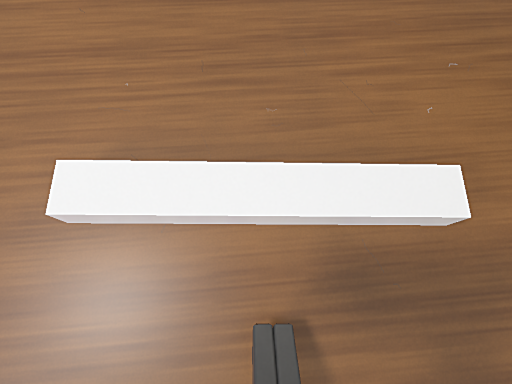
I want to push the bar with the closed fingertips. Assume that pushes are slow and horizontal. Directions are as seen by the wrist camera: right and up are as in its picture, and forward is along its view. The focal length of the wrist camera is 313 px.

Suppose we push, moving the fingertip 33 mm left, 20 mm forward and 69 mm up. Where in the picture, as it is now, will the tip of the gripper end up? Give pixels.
(192, 152)

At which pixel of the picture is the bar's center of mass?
(262, 194)

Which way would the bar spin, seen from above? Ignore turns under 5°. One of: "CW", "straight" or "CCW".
CW
